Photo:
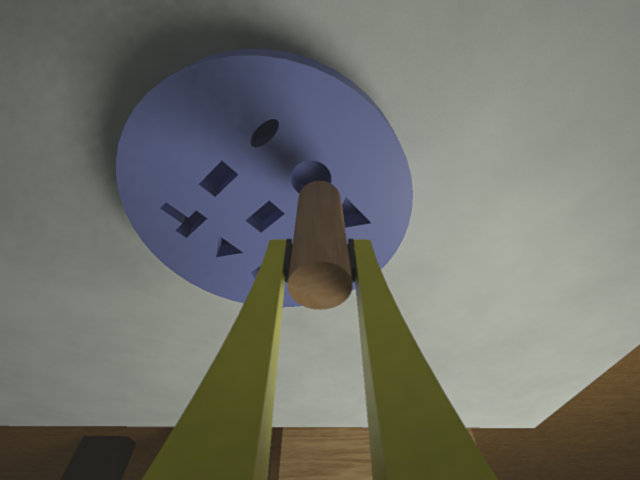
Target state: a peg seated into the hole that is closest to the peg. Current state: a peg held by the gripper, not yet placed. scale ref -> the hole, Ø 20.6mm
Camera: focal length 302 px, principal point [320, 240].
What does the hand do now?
Tilt the peg's rear end 5 degrees away from the camera, pivoting on its tip. Shift the peg 4.4 mm left and 3.5 mm toward the camera. Then push it straight in.
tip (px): [319, 200]
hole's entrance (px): [311, 179]
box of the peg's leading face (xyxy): [298, 180, 341, 219]
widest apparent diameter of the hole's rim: 41 px
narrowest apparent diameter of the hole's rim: 37 px
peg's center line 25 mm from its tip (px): [319, 228]
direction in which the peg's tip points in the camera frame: [0.00, -0.56, 0.83]
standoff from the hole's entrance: 14.1 mm
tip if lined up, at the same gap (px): [310, 194]
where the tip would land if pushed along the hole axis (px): [319, 185]
